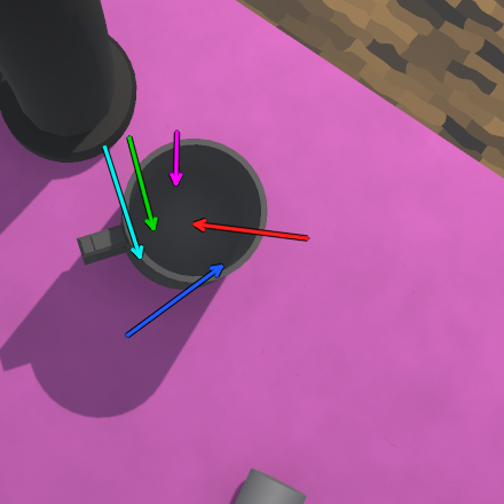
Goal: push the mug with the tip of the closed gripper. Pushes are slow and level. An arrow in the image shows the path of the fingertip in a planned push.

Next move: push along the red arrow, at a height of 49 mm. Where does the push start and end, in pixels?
From [306, 238] to [195, 224]

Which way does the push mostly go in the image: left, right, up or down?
left

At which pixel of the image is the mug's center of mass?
[178, 223]

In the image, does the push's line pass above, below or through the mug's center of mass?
Through it

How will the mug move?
It slides along with almost no turn.
